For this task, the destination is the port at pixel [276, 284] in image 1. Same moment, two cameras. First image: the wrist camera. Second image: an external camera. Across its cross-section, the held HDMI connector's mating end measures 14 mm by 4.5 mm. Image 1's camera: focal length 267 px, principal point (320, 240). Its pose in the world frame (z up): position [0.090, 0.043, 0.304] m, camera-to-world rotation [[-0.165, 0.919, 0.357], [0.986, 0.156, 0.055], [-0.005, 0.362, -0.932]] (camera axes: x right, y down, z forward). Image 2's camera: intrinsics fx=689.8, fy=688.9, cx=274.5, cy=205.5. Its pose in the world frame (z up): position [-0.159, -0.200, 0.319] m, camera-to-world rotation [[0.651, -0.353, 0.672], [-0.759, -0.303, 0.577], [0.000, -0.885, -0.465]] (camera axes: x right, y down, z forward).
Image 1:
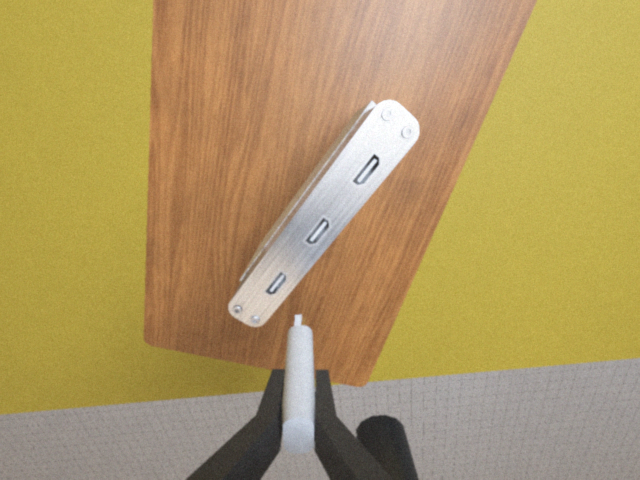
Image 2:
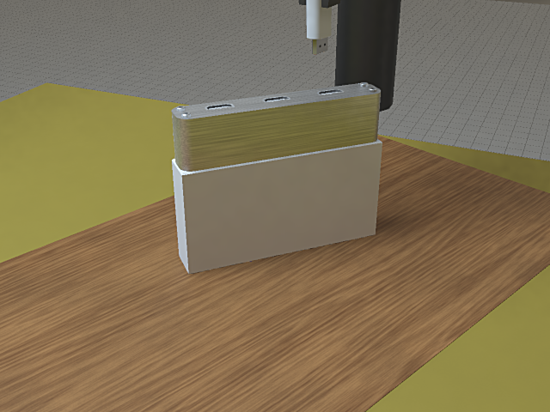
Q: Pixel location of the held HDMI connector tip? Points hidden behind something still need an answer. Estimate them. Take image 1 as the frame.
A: (300, 326)
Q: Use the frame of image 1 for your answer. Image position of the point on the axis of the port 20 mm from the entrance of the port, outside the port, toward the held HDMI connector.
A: (269, 308)
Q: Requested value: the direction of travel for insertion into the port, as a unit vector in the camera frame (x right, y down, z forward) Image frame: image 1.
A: [0.00, -0.36, 0.93]
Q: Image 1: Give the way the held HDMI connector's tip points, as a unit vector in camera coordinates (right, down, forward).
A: [-0.05, -0.41, 0.91]
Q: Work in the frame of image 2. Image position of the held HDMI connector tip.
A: (319, 52)
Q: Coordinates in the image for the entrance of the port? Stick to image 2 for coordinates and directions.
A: (329, 91)
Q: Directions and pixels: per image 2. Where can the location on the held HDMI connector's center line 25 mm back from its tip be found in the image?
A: (319, 9)
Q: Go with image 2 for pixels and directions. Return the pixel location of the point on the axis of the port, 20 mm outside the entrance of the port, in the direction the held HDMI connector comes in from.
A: (331, 58)
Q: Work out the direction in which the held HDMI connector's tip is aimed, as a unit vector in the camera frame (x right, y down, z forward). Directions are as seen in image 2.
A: [0.02, 0.92, 0.40]
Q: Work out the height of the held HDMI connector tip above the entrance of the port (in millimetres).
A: 19.7 mm
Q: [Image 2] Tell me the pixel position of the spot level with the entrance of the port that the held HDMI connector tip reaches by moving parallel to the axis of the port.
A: (318, 84)
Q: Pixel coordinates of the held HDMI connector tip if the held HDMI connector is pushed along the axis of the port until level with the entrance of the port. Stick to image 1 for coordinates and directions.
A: (303, 301)
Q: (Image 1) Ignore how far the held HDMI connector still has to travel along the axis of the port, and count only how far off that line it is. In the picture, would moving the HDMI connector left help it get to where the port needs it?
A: Yes
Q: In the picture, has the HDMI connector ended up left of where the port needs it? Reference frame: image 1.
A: No
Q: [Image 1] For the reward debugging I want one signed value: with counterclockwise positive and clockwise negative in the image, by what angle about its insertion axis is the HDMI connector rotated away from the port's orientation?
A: 37°
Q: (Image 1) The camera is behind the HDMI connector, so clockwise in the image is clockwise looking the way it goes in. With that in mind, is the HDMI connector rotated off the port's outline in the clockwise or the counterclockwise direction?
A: It's rotated off in the counterclockwise direction.
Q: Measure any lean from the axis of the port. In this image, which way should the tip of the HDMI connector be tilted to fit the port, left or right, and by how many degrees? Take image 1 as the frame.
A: Right, 4 degrees
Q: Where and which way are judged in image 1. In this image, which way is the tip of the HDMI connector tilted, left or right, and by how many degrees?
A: Left, 4 degrees
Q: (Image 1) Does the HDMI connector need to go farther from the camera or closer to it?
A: Closer to the camera, by 7.0 mm.
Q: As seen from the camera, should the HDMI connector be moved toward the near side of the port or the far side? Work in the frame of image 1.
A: near
